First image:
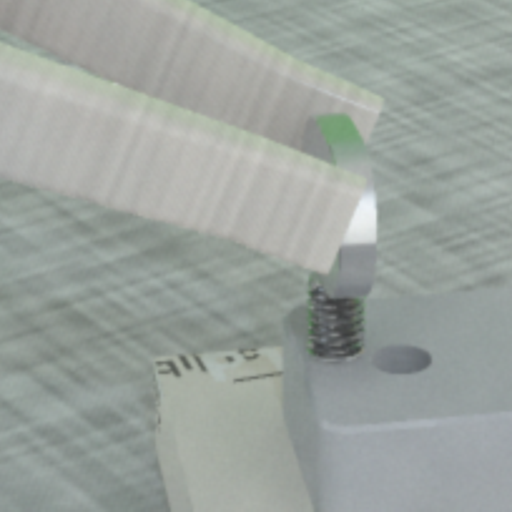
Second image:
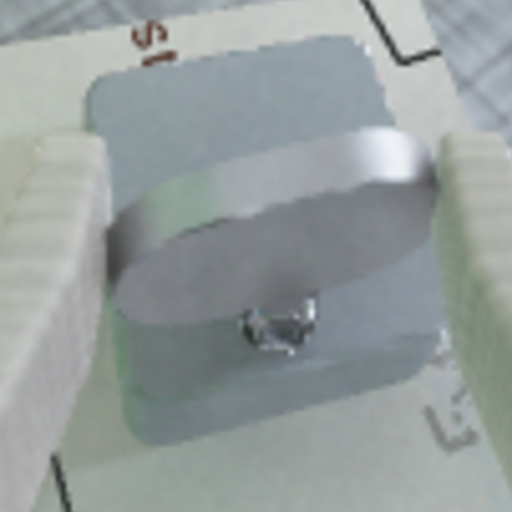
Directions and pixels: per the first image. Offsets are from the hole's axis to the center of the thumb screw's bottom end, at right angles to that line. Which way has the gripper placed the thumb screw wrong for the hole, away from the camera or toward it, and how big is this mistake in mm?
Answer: Away from the camera, 1.4 mm.
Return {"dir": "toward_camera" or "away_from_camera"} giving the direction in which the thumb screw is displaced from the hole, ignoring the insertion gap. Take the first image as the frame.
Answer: {"dir": "away_from_camera"}
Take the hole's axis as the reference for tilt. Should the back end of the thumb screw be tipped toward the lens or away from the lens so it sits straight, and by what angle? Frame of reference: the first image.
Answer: Toward the lens, 6°
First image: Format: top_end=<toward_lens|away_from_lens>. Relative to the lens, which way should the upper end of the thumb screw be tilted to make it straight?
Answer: top_end=toward_lens
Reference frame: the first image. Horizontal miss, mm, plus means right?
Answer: -11.0 mm
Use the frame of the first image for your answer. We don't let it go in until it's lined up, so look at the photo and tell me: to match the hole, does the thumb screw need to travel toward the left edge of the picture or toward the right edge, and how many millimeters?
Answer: Toward the right edge, 11.0 mm
